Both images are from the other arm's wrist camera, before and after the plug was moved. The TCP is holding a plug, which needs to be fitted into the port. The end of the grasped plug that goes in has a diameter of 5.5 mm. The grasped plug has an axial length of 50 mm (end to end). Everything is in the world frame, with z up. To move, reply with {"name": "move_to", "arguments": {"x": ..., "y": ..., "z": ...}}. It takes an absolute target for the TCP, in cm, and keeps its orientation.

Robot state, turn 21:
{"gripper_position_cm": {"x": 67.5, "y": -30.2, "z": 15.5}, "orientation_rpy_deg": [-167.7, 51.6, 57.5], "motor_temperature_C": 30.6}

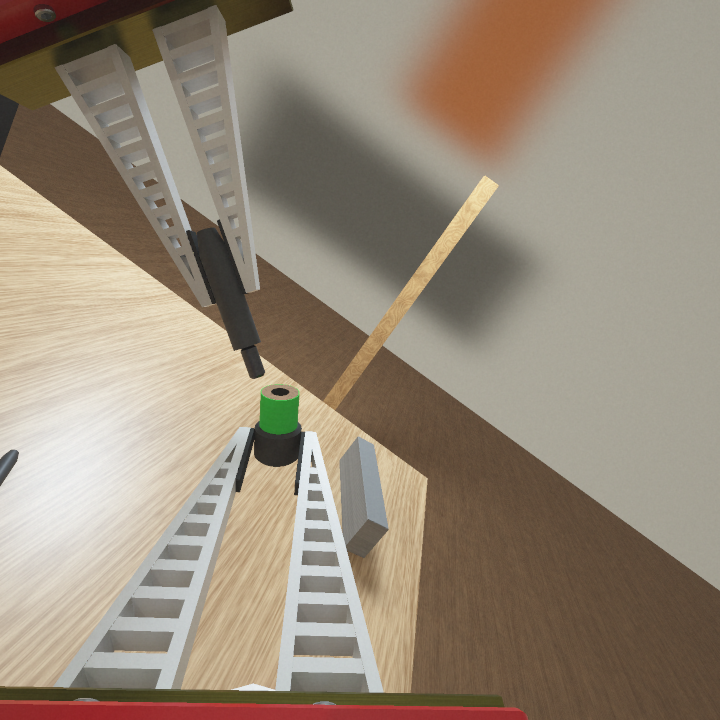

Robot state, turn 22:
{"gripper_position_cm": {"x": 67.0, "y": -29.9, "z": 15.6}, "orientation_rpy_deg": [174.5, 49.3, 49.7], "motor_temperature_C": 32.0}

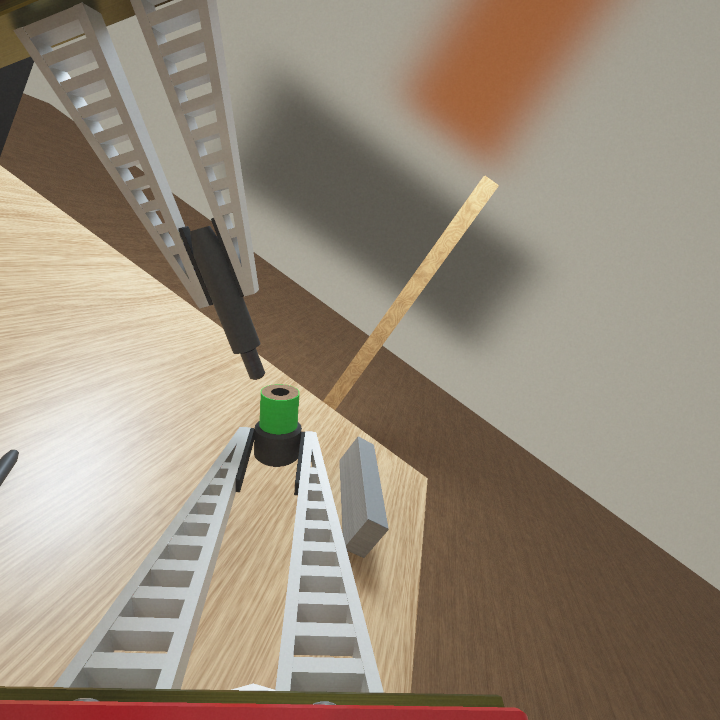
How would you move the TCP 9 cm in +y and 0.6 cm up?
{"name": "move_to", "arguments": {"x": 67.0, "y": -20.9, "z": 16.2}}
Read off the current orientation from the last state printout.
[174.5, 49.3, 49.7]
